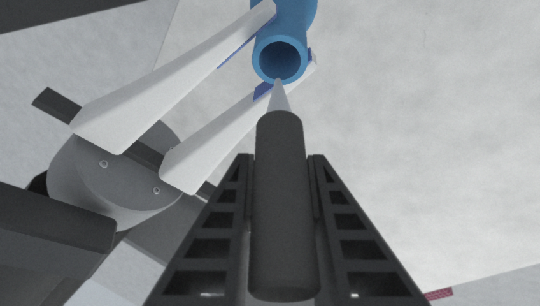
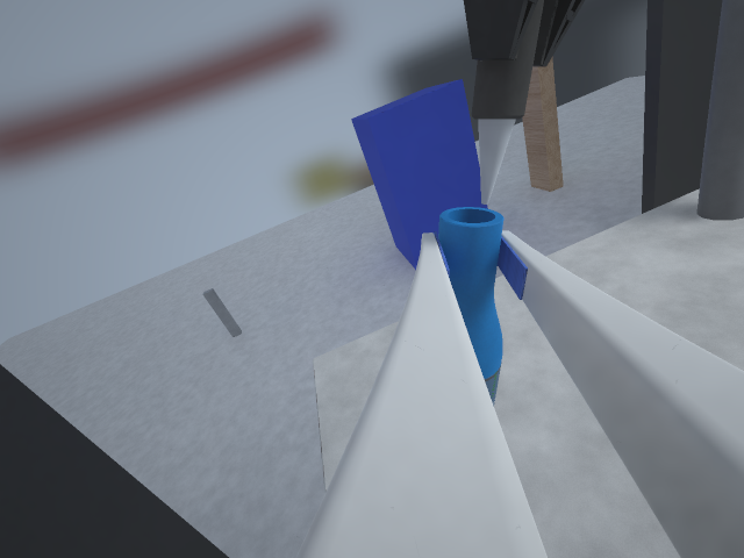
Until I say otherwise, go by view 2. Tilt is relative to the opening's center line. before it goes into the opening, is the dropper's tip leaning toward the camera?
yes
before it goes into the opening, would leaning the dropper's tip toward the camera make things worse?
yes
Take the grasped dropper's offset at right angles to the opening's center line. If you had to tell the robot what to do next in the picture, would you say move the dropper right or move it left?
I'd say move it left.
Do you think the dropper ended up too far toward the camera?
Yes
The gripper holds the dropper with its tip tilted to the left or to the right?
The tip is tilted to the left.
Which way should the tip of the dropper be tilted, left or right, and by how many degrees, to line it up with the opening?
Right, 2 degrees
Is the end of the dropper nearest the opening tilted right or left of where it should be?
left
